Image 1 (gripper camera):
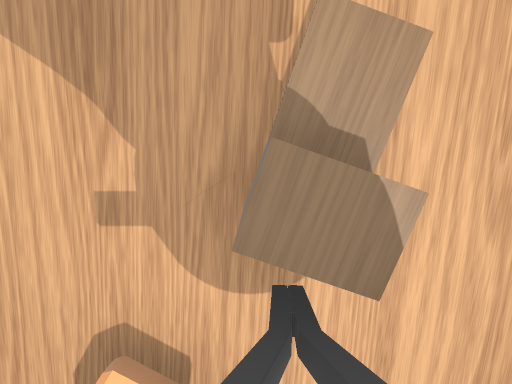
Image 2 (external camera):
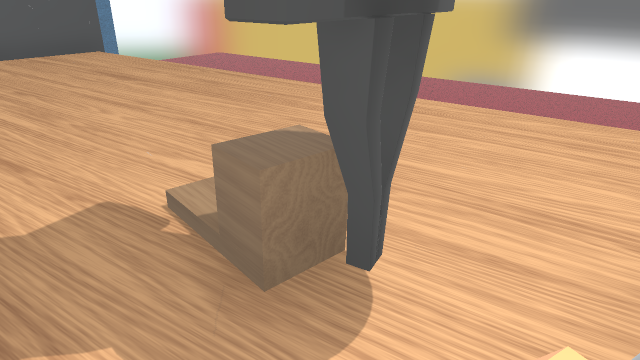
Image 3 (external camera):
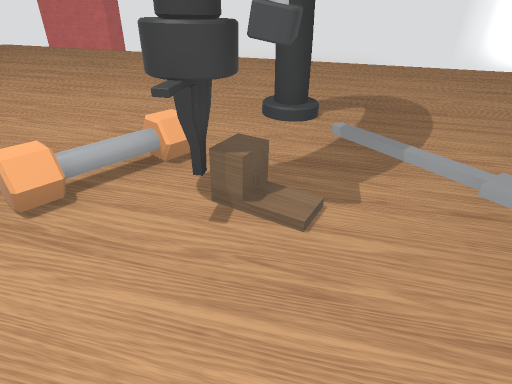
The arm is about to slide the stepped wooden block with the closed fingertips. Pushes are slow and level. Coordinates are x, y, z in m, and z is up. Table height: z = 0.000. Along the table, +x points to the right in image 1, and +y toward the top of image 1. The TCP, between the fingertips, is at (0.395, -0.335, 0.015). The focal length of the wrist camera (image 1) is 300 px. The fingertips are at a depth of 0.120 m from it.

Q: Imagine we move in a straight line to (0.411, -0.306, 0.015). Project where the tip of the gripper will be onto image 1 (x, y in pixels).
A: (328, 226)

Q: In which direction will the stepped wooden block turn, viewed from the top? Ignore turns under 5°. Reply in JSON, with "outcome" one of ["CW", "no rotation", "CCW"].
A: {"outcome": "CCW"}

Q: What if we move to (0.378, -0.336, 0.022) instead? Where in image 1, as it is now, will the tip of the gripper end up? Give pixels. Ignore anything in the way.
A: (243, 308)
